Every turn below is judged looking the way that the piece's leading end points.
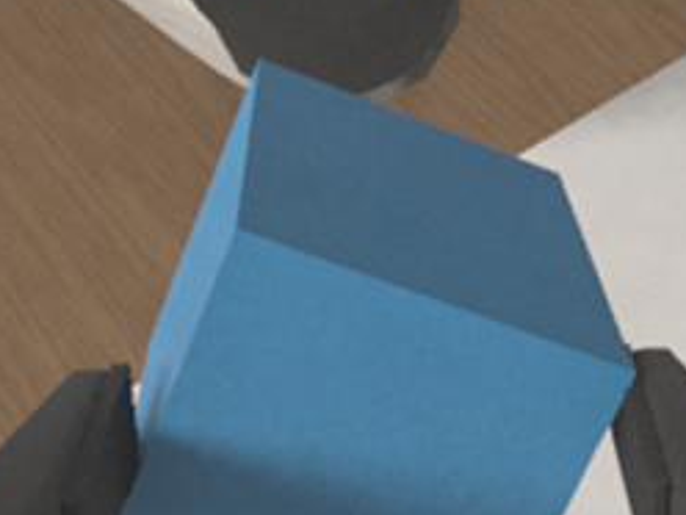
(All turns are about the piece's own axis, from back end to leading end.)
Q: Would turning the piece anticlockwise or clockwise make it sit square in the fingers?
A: anticlockwise
